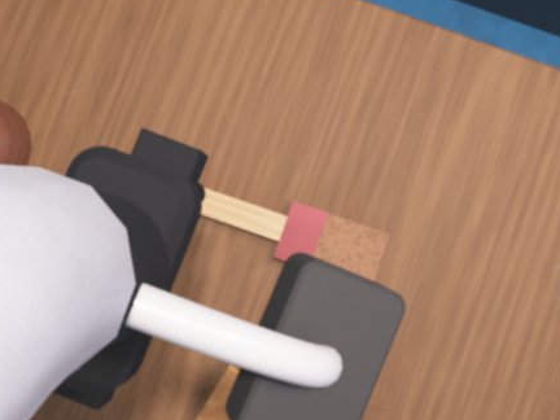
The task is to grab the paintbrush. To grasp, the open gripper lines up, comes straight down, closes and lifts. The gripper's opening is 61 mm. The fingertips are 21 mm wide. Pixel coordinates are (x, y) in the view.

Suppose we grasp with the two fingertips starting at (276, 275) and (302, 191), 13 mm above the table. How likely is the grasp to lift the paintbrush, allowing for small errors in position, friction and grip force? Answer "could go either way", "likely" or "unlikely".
could go either way
